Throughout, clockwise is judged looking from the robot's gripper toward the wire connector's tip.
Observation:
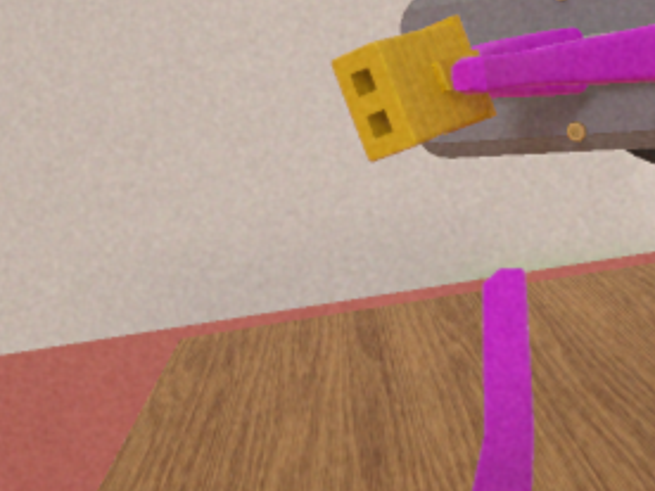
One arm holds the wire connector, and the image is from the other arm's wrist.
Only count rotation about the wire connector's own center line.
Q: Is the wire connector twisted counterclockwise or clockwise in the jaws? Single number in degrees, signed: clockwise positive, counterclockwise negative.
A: 13.7

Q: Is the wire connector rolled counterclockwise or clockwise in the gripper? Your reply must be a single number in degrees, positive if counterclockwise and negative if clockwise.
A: -13.7

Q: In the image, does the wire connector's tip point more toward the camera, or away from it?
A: toward
